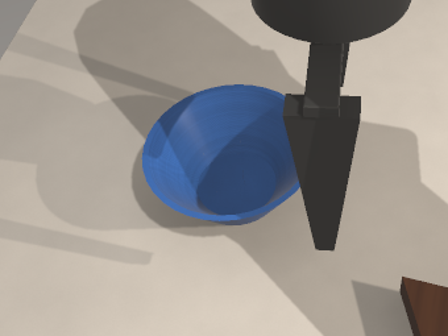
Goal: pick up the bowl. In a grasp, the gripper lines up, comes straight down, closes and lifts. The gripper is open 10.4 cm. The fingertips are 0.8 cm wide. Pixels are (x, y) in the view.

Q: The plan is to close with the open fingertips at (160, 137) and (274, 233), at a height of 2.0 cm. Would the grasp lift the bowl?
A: Yes
